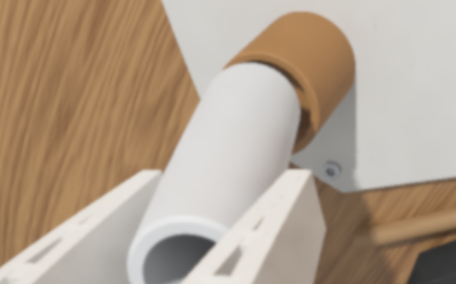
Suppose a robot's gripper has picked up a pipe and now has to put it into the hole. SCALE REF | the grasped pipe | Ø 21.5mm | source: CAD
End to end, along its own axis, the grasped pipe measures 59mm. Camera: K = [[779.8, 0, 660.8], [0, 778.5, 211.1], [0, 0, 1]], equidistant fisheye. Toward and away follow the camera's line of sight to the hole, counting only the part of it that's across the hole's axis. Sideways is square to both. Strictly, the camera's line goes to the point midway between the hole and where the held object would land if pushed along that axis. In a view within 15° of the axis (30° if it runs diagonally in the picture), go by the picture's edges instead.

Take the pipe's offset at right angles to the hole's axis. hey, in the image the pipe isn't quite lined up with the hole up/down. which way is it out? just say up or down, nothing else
up
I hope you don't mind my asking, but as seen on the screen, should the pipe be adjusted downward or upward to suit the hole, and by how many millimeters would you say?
Downward, 1.7 mm
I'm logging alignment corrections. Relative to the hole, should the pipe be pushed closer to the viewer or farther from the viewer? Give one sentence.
It should be pushed farther from the viewer.
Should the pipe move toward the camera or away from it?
away
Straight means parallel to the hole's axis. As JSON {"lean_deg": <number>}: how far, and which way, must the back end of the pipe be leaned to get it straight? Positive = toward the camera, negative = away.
{"lean_deg": -14.9}
